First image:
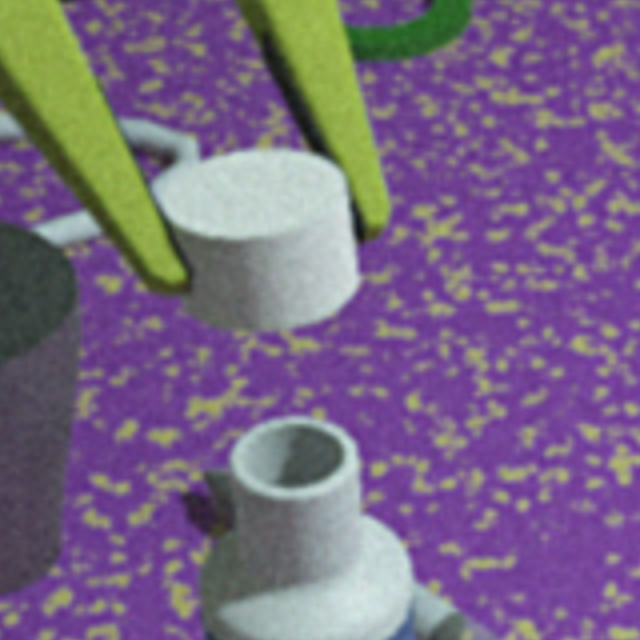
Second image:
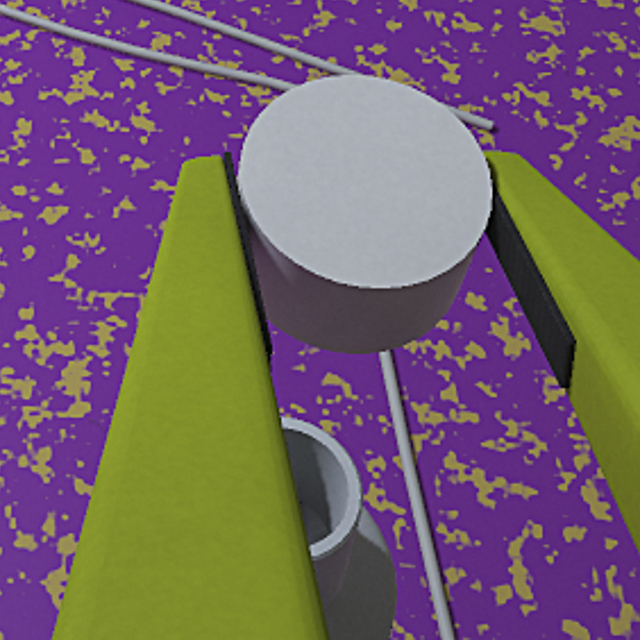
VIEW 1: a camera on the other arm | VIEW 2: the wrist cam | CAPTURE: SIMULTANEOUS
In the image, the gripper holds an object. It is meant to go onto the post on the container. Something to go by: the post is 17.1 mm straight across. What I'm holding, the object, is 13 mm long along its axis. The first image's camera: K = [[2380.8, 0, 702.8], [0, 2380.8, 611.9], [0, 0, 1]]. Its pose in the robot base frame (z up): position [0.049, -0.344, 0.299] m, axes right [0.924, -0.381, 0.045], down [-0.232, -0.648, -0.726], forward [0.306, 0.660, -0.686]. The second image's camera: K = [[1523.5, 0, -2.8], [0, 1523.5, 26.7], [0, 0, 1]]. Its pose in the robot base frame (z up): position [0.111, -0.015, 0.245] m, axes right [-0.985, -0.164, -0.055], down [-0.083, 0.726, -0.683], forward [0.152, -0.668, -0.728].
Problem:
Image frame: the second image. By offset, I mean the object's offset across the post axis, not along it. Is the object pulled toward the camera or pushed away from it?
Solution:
pushed
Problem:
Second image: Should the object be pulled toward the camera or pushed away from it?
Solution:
pulled
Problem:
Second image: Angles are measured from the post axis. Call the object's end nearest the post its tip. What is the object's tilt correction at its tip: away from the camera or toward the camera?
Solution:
The tip needs 6° toward the camera.
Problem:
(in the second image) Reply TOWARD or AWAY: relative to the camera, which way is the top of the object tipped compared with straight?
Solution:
TOWARD
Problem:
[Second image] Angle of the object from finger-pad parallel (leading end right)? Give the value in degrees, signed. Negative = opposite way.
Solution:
-1
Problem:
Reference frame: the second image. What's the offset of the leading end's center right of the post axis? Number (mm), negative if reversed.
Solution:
1.7
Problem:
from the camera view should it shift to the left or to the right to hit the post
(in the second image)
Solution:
to the left
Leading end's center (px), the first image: [269, 287]
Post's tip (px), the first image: [293, 455]
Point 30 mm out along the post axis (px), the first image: [276, 275]
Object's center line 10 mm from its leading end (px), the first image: [258, 216]
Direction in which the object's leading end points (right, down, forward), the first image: [0.02, 0.78, 0.62]
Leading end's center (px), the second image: [344, 248]
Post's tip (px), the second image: [283, 486]
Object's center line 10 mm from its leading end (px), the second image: [359, 195]
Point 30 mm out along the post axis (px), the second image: [309, 338]
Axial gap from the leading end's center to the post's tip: 34.0 mm
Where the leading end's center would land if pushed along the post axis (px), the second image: [310, 424]
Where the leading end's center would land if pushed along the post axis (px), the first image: [289, 495]
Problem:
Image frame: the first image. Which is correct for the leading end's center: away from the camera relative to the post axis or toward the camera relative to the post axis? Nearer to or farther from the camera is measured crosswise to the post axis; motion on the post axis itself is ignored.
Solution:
Toward
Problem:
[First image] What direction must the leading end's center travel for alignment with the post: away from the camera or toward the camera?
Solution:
Away
